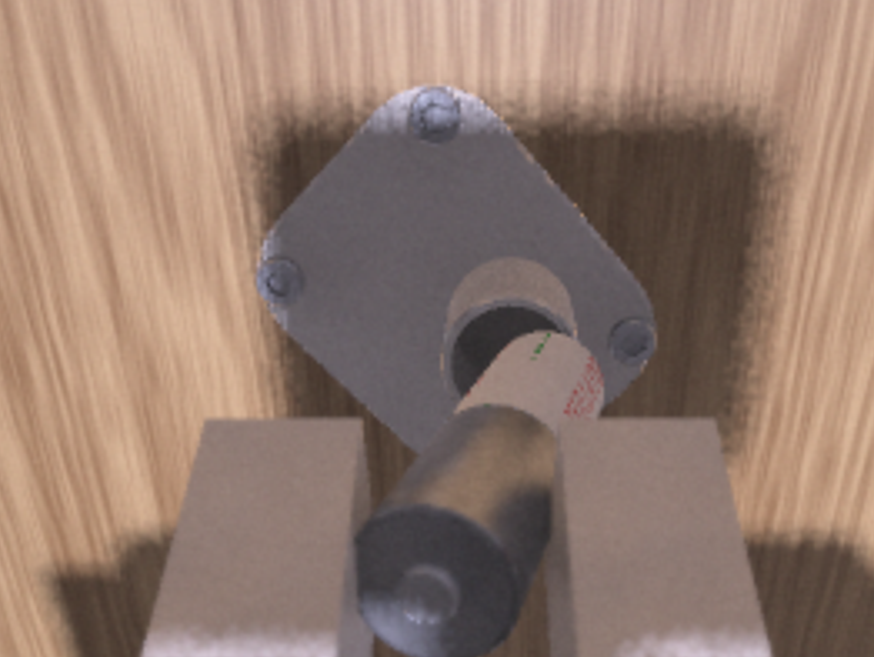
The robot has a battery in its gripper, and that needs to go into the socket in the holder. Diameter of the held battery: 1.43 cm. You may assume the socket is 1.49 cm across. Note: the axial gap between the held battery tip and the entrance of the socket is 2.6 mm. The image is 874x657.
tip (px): (546,388)
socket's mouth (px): (510,365)
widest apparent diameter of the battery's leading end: 116 px
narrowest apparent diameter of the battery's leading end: 110 px
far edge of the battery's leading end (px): (547,443)
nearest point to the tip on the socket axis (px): (510,373)
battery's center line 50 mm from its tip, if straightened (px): (568,637)
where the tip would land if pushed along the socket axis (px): (545,380)

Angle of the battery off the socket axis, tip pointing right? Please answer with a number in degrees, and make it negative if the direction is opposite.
12

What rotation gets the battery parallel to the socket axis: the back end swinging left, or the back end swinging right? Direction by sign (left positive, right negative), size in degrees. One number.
-12

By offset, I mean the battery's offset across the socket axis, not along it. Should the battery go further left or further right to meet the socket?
left

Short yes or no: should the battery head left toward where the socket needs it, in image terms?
Yes

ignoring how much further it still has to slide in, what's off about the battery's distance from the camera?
it's too far

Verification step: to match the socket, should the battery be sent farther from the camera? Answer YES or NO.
NO

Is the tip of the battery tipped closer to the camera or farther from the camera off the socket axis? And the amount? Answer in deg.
farther, 5°

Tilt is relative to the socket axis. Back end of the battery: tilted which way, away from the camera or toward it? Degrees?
Toward the camera, 5°
